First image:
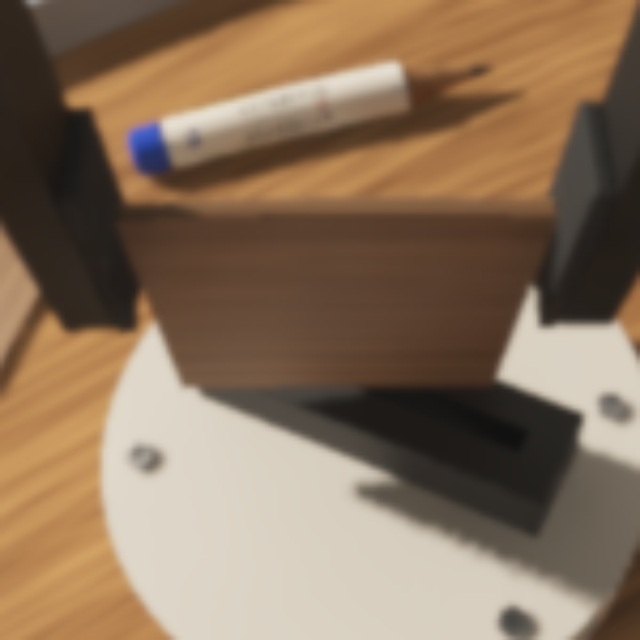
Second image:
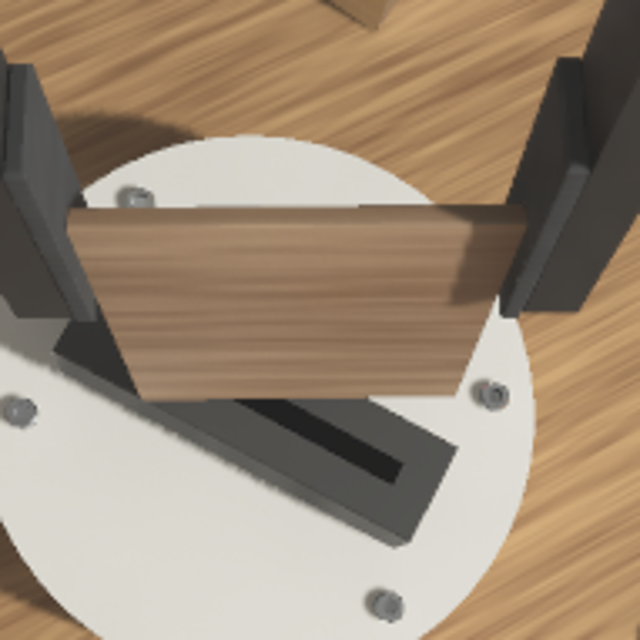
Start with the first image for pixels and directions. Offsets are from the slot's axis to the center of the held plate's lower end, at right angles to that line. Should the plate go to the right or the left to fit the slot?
It should go to the right.

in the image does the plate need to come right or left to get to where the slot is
right

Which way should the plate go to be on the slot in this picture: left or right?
right

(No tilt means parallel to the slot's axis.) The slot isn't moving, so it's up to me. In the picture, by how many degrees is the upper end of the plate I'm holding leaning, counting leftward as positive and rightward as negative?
-5°

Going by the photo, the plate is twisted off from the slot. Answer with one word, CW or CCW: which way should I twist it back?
CW

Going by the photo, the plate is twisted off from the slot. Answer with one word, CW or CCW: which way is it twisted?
CCW

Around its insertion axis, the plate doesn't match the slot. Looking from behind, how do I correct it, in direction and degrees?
Clockwise by 28°

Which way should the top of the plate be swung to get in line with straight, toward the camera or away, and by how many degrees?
Away from the camera, 9°

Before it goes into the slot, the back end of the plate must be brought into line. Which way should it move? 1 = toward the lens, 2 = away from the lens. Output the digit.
2
